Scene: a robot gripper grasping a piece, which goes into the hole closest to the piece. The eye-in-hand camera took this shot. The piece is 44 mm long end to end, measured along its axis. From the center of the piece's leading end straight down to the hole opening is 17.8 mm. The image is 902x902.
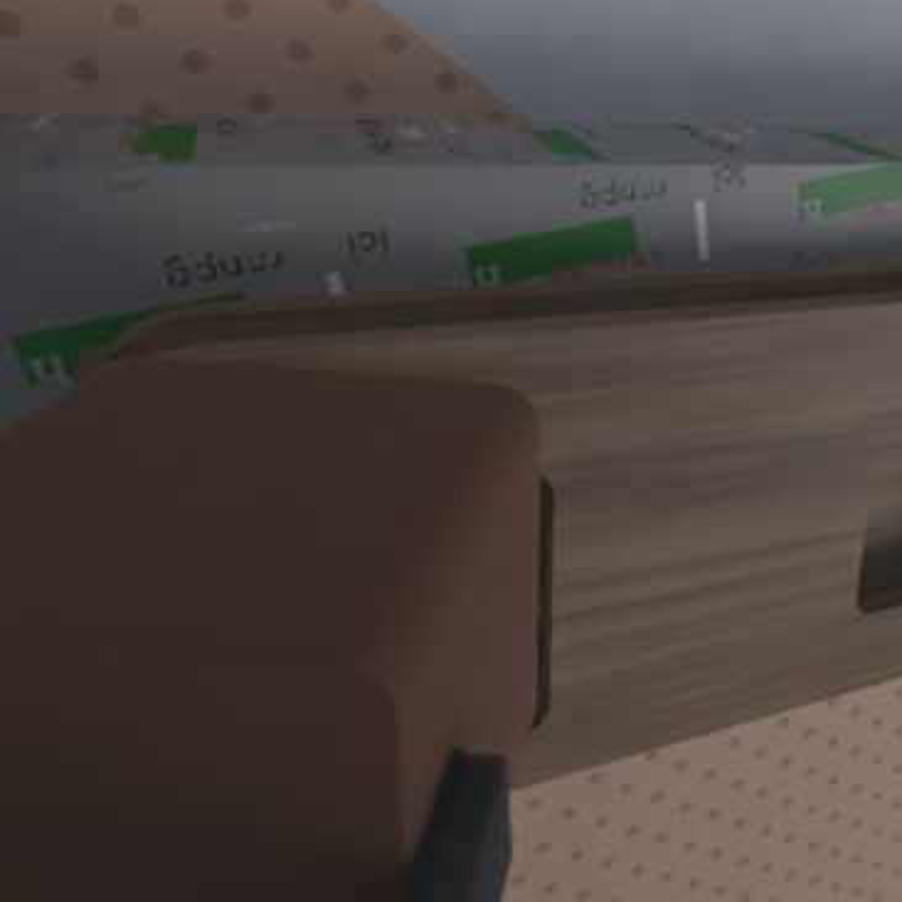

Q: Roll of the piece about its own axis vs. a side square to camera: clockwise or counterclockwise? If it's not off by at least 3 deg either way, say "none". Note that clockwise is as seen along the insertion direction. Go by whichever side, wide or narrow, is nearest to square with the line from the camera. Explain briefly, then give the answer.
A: Across its leading end, its midline runs from (118, 544) to (539, 571)
Square to the camera, that would run from (138, 447) to (507, 658)
So it's rolled about 32° counterclockwise
Final answer: counterclockwise

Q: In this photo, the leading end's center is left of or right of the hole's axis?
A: left

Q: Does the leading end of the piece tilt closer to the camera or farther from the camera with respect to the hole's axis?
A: farther

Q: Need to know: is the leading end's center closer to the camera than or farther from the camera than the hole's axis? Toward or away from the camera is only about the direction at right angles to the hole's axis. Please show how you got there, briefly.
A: Leading end at (331, 557), hole at (383, 640)
Gap along the axis ≈ 17.8 mm
Pushed straight in, it lands at (321, 482)
Its miss has a component of 167.7 px closer to the camera
Scale that way ≈ 6.27 px/mm
Offset = 167.7 / 6.27 = 26.7 mm
Final answer: closer

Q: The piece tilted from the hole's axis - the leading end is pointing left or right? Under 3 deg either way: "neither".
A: right

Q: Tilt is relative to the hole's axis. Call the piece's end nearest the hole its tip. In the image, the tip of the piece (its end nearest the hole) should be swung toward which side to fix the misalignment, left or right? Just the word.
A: left
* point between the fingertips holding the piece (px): (167, 783)
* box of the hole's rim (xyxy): [164, 465, 554, 823]
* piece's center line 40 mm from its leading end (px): (116, 856)
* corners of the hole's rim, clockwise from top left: (164, 522), (554, 465), (549, 730), (203, 823)
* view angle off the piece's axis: 39 deg
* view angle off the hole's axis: 37 deg
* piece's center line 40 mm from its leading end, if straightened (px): (368, 826)
